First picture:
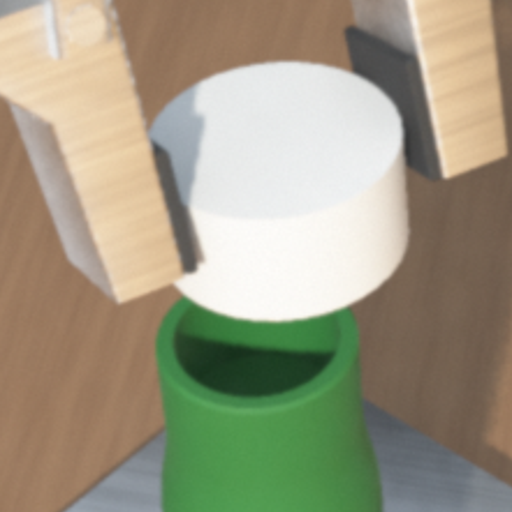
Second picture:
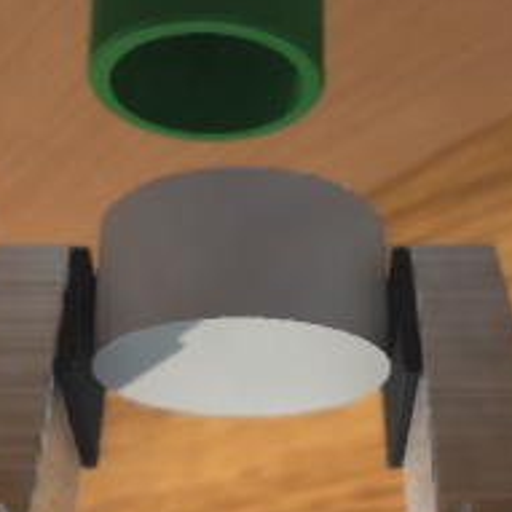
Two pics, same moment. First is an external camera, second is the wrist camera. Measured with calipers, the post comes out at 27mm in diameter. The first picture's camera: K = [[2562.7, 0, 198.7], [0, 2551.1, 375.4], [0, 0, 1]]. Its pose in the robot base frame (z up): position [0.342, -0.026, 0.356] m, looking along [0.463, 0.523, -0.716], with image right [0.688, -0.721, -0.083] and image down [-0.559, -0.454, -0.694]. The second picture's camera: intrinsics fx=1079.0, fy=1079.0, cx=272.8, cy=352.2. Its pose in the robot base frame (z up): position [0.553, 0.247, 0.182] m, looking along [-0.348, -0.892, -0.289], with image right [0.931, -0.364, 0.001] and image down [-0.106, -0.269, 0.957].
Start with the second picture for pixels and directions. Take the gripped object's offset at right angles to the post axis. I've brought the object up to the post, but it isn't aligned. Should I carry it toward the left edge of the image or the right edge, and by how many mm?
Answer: The left edge, 4.3 mm

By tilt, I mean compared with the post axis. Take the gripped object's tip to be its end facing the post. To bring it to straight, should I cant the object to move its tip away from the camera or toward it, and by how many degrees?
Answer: Tip toward the camera, 3°

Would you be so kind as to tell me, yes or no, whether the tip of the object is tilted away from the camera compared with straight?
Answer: Yes

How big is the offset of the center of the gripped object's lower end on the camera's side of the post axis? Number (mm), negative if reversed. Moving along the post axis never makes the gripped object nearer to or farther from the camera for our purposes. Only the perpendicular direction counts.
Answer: -1.9

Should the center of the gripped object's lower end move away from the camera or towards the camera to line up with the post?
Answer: Towards

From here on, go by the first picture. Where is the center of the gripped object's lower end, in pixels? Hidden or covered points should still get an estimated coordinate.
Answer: [284, 239]

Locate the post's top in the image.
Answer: [256, 337]

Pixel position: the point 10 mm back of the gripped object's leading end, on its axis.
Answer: [277, 177]

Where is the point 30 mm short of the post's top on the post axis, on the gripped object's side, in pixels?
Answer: [240, 166]

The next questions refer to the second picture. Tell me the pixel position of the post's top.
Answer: [206, 87]

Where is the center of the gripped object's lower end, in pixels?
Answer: [242, 236]

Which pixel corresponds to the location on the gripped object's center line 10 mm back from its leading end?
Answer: [242, 319]

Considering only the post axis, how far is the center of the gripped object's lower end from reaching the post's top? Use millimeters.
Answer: 17.4 mm

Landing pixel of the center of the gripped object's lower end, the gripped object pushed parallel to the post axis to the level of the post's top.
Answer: [243, 97]

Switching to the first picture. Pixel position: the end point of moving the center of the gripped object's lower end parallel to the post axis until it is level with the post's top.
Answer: [291, 335]

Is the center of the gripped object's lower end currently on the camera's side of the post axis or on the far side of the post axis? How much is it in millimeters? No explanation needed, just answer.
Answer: 0.3 mm to the camera's side
